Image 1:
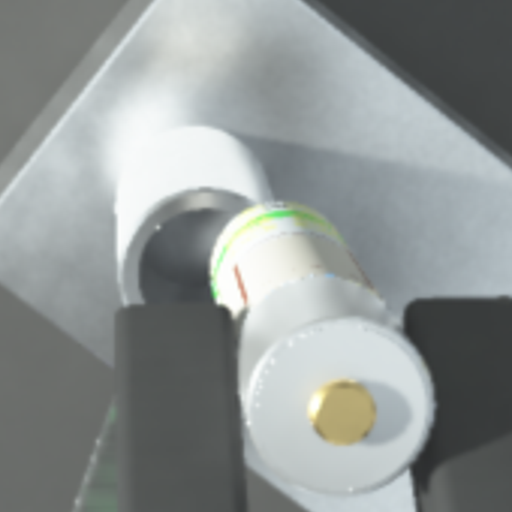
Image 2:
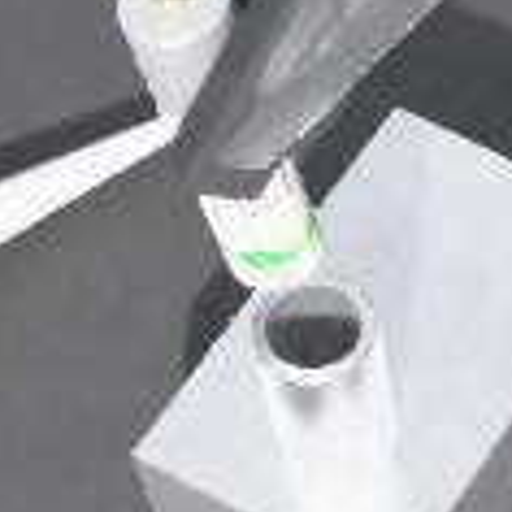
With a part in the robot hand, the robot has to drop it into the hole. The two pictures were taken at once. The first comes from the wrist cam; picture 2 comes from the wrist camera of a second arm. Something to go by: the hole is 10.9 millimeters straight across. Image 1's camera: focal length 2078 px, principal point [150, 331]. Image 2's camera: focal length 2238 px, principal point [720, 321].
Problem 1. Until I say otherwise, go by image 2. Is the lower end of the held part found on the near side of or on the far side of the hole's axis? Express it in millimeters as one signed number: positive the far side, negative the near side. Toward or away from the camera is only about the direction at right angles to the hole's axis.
5.6

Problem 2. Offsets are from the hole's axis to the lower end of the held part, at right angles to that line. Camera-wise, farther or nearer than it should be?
Farther

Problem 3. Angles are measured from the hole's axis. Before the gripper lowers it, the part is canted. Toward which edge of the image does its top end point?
Left
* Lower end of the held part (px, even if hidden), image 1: [280, 269]
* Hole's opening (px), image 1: [205, 274]
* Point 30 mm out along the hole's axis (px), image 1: [224, 391]
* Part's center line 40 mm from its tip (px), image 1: [334, 392]
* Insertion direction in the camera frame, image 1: [-0.02, -0.29, 0.96]
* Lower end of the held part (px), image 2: [276, 249]
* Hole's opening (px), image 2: [313, 326]
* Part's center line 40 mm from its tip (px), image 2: [183, 25]
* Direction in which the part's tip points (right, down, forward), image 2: [0.05, 0.50, 0.87]
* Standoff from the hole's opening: 8.2 mm
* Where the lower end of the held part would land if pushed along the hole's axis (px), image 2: [286, 289]
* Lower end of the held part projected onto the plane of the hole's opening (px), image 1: [272, 242]
